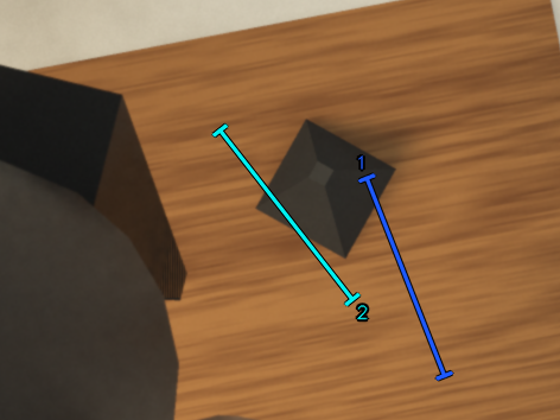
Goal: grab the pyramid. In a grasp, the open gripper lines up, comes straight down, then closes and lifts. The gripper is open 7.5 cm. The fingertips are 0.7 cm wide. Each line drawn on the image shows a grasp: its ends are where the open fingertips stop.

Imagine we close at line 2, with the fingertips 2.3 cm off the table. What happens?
The fingers miss it, and close on air.
